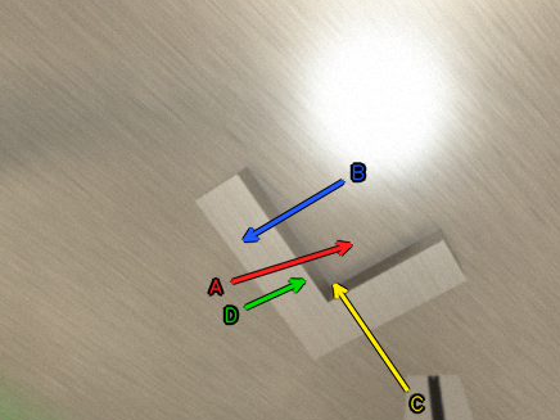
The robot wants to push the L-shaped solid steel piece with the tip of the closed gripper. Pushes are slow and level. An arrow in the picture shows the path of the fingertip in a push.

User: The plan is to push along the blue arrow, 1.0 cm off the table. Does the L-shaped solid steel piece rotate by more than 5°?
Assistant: Yes.
